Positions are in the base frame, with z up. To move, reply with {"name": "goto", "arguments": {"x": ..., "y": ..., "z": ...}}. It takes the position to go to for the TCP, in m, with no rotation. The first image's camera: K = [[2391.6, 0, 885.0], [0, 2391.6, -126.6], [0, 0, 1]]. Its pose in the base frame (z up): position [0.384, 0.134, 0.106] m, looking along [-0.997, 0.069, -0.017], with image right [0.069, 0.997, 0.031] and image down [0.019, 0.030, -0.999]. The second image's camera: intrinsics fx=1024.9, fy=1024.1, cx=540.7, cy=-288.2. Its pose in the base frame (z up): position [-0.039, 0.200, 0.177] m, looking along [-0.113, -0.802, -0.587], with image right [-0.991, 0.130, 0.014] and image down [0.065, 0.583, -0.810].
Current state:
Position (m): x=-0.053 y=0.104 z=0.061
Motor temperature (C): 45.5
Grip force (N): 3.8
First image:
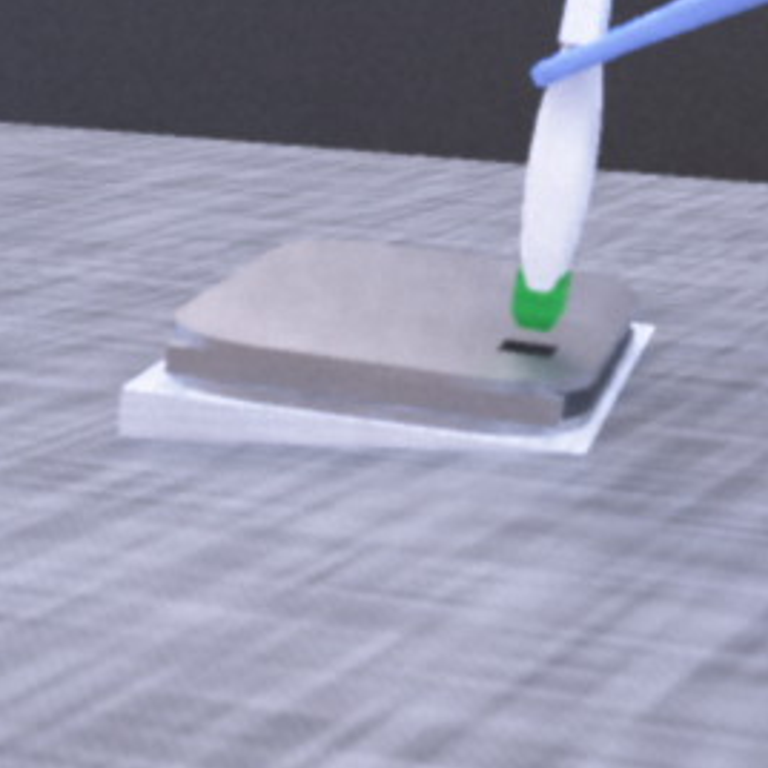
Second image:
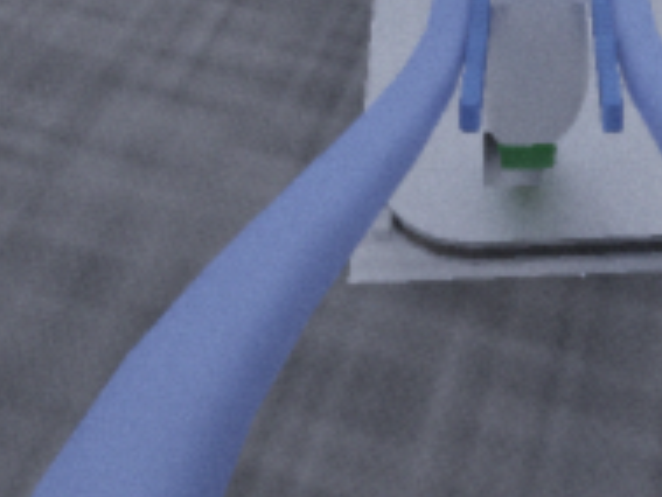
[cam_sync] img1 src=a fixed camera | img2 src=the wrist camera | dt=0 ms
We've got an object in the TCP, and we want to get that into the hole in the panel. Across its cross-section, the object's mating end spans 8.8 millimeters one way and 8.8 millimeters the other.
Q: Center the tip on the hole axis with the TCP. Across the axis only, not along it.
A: {"name": "goto", "arguments": {"x": -0.051, "y": 0.103, "z": 0.061}}
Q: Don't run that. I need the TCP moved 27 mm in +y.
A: {"name": "goto", "arguments": {"x": -0.053, "y": 0.131, "z": 0.061}}
